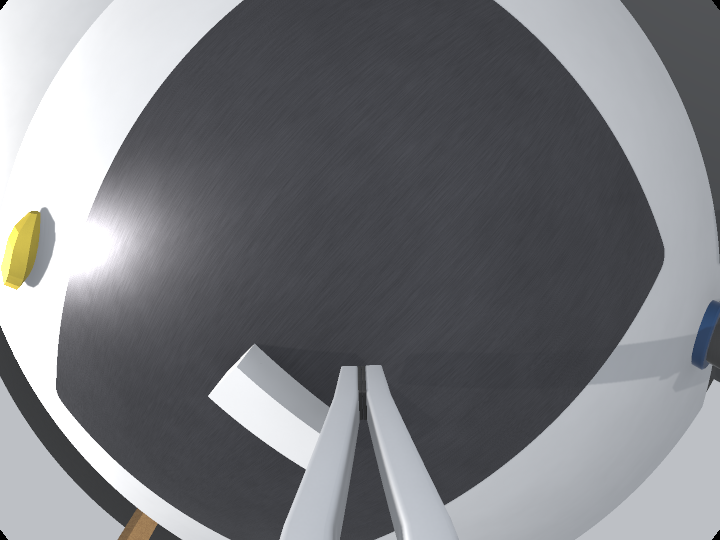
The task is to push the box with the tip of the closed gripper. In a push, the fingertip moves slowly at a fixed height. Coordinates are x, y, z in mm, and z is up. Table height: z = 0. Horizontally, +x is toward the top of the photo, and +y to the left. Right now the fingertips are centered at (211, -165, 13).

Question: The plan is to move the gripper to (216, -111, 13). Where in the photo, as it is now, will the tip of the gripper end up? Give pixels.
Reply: (243, 365)

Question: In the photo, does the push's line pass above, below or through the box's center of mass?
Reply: Above it

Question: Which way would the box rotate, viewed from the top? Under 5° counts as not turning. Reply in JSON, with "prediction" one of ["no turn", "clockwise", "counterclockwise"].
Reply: {"prediction": "counterclockwise"}

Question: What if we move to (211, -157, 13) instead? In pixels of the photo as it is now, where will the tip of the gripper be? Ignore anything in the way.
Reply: (342, 380)

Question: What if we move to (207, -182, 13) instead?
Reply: (397, 387)
